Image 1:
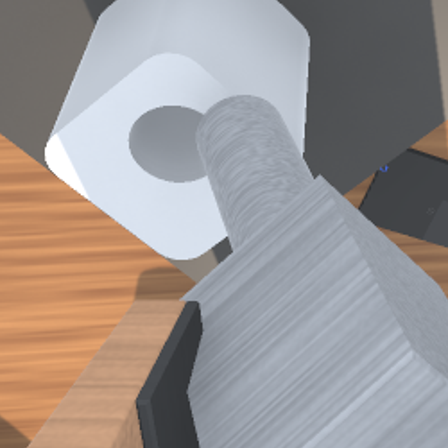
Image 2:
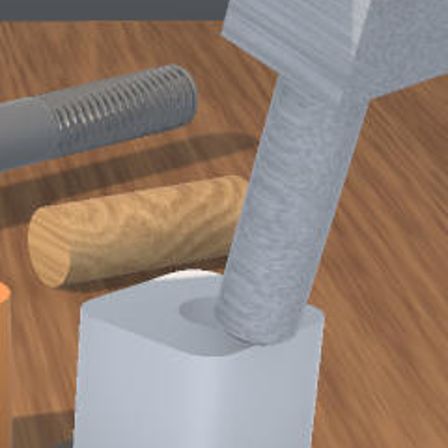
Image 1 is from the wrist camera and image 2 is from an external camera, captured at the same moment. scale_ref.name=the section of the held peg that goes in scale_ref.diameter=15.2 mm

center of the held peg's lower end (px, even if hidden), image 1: [239, 131]
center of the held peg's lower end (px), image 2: [254, 325]
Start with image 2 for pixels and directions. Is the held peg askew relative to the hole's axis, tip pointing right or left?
left
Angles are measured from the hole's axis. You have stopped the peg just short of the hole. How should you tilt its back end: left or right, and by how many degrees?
Left, 9°
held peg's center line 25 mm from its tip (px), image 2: [289, 206]
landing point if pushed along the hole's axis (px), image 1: [240, 126]
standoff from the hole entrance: 2 mm
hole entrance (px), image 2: [223, 312]
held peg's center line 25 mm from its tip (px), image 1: [267, 197]
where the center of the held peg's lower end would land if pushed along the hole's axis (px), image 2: [253, 335]
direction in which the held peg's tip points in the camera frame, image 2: [-0.11, 0.74, 0.66]
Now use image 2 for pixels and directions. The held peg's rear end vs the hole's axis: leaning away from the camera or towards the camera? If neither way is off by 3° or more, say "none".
towards
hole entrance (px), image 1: [176, 144]
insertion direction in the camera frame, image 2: [0.00, 0.89, 0.45]
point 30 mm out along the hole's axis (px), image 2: [236, 151]
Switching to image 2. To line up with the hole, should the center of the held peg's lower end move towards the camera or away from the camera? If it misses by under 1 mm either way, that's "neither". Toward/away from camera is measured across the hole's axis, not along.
away
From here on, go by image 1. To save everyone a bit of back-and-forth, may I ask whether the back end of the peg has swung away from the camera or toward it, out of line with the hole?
Toward
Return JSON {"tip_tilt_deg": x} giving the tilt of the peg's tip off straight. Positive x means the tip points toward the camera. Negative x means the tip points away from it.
{"tip_tilt_deg": -10}
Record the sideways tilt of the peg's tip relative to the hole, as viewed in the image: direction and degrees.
Left, 13°
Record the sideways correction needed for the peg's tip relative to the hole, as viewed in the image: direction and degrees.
Right, 13°
